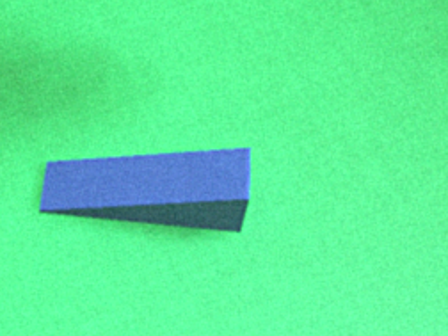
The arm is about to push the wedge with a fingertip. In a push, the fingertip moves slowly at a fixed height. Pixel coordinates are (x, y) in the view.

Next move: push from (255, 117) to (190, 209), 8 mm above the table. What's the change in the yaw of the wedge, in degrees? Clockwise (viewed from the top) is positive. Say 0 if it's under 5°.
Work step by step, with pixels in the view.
In the view, it goes mostly down.
The center of mass is at (171, 189).
The push's line passes right of the center of mass.
Pushing down, right of the center of mass, turns it clockwise.
Answer: 30
